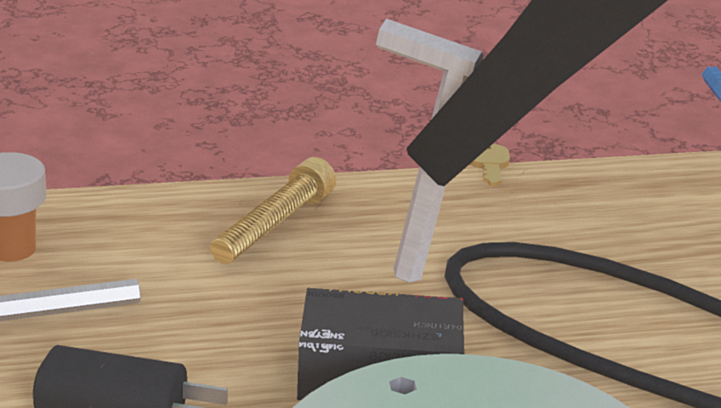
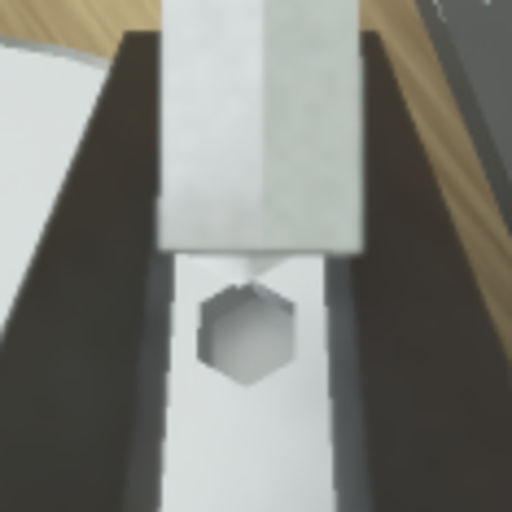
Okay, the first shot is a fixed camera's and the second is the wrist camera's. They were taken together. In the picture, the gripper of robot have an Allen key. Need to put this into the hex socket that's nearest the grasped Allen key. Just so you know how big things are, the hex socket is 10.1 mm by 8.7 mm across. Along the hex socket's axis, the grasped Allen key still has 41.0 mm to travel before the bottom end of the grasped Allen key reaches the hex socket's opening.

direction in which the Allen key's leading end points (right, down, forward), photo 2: [0.03, 0.11, 0.99]
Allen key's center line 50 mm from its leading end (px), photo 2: x=250, y=177
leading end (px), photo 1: x=406, y=275
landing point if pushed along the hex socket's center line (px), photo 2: x=281, y=301
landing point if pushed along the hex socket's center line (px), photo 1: x=398, y=378
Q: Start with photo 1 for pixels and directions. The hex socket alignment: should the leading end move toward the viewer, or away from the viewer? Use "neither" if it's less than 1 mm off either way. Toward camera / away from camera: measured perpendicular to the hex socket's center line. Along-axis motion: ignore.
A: toward
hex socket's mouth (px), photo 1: x=402, y=385
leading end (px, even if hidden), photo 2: x=239, y=220
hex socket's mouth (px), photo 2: x=246, y=331
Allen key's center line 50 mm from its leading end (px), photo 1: x=442, y=138
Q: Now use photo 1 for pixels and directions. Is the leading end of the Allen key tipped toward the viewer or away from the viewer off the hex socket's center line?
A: toward
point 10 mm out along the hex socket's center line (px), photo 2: x=236, y=316
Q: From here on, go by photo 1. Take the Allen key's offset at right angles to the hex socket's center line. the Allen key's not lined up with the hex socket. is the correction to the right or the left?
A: to the right
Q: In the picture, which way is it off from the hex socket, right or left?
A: left
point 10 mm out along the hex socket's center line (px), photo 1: x=404, y=361
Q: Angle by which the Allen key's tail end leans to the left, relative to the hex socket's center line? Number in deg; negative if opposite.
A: -8.9
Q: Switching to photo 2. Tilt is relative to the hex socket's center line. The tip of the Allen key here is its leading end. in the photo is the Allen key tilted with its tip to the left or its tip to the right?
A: left
